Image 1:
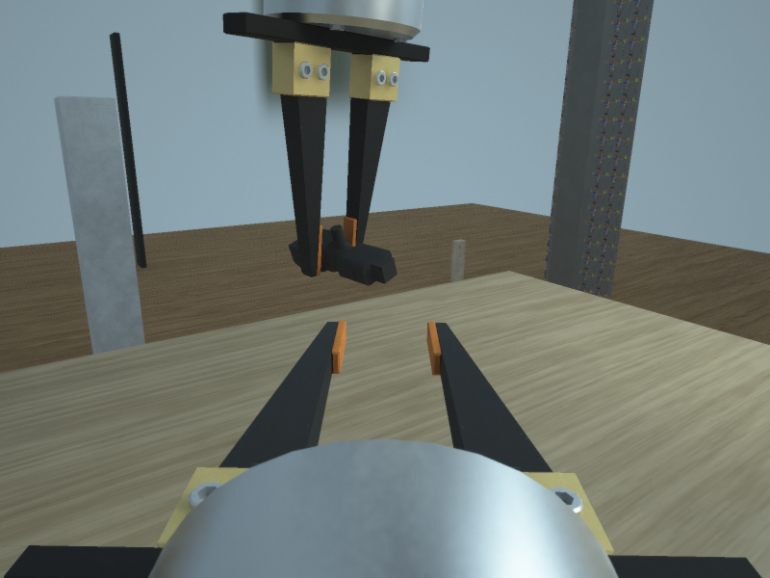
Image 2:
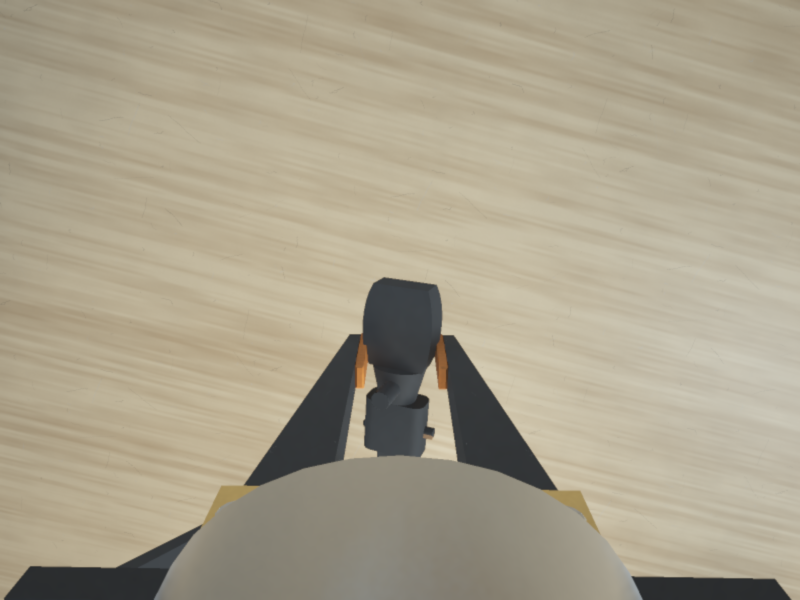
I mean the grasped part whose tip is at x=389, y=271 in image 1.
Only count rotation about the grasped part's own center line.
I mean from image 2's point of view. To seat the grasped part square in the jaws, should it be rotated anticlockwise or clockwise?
anticlockwise
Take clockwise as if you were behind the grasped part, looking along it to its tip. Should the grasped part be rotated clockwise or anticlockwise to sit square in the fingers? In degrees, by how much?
anticlockwise, 19°
